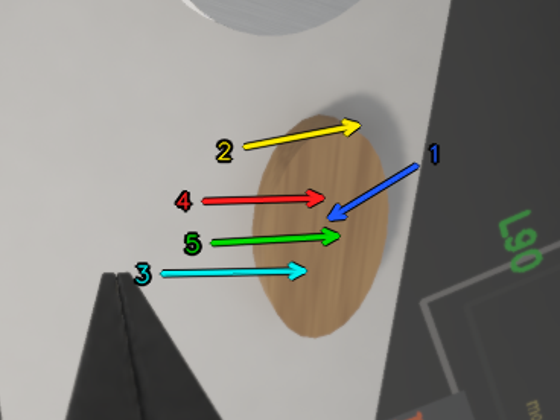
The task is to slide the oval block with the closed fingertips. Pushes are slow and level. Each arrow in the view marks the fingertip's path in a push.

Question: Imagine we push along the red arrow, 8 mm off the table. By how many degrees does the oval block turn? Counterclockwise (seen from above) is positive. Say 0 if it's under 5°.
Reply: -23
